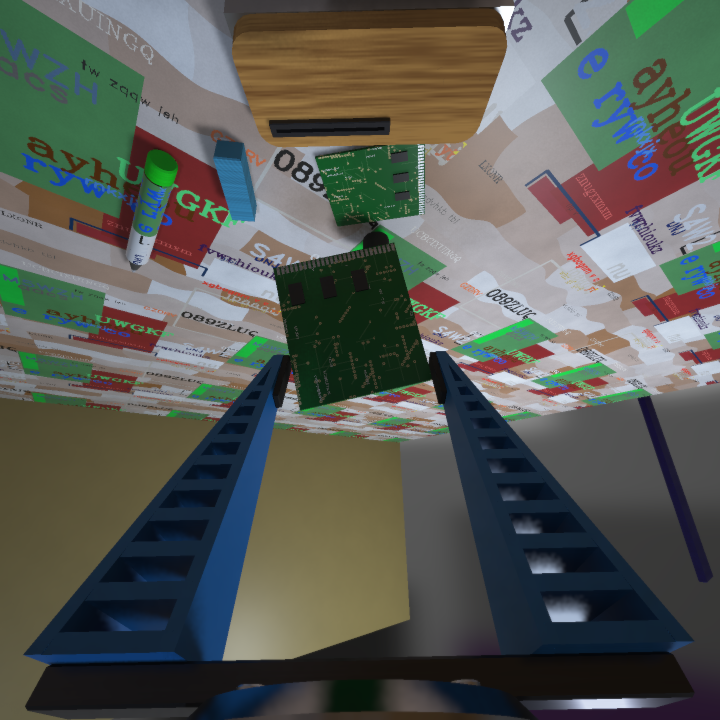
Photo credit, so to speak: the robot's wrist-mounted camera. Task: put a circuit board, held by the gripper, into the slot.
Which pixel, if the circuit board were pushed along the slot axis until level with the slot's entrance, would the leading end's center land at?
(334, 119)
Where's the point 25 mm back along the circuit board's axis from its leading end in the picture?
(346, 306)
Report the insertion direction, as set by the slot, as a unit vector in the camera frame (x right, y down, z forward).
[-0.02, -0.97, 0.22]
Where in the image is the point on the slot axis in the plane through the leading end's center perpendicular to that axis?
(330, 262)
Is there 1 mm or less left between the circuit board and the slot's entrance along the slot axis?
No
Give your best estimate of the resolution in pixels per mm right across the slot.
2.0
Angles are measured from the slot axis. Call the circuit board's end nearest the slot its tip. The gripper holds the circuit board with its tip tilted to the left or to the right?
The tip is tilted to the left.
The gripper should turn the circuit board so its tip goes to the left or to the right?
So the tip goes to the right.
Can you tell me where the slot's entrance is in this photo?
(330, 130)
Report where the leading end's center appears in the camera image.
(334, 255)
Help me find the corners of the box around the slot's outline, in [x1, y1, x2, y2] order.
[276, 127, 383, 133]
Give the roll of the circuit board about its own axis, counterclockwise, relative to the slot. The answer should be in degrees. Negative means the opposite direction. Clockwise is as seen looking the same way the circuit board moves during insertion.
0
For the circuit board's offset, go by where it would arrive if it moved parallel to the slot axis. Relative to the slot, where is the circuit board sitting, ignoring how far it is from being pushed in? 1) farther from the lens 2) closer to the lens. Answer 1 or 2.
2
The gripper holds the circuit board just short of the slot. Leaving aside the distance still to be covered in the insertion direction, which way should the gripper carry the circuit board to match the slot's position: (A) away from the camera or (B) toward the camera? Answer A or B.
A
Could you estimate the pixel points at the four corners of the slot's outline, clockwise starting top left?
(276, 129), (383, 127), (383, 130), (277, 133)
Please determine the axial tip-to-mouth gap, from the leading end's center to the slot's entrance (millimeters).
75
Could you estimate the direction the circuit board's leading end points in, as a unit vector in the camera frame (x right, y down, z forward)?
[-0.23, -0.95, 0.22]
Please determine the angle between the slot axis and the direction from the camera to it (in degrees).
43
